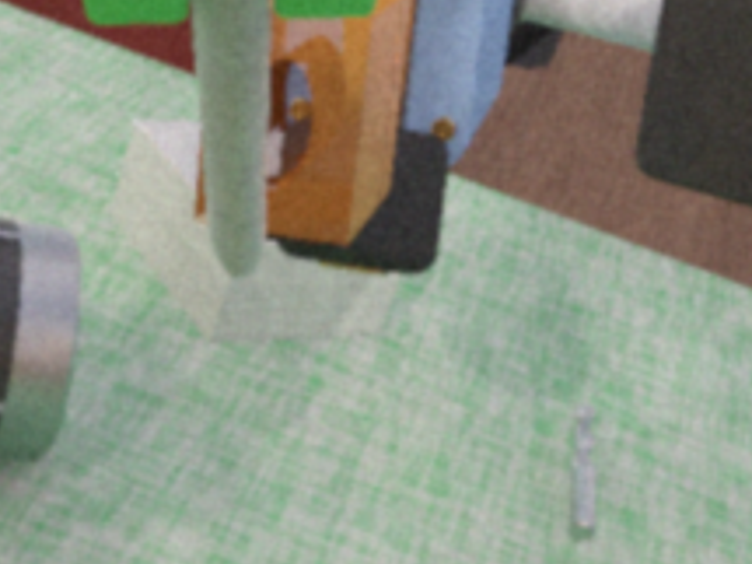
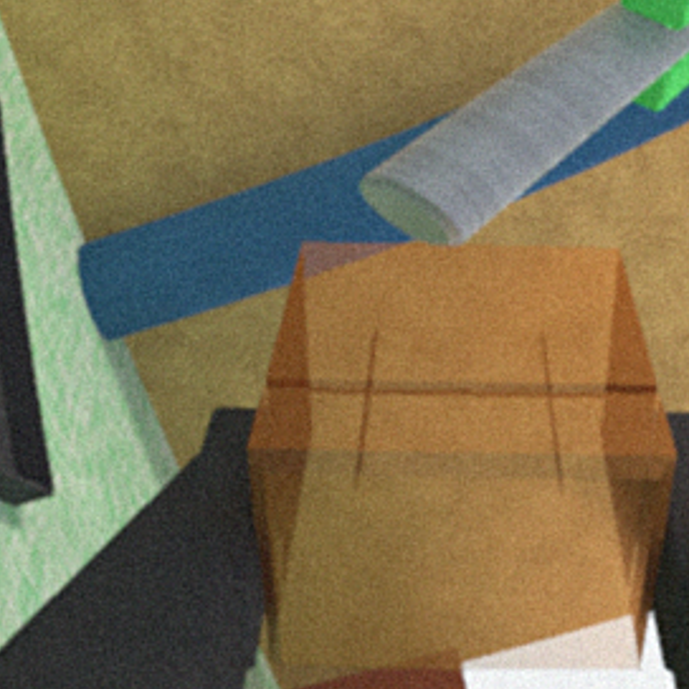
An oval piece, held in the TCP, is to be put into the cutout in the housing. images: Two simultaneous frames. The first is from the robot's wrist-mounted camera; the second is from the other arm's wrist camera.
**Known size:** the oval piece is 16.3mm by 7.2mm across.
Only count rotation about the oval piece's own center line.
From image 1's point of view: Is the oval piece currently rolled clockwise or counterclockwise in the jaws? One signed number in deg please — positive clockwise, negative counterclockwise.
-4
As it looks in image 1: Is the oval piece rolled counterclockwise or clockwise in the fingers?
counterclockwise
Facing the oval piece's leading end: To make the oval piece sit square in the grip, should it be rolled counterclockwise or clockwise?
counterclockwise
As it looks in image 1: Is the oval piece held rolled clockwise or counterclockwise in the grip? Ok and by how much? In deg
counterclockwise, 4°
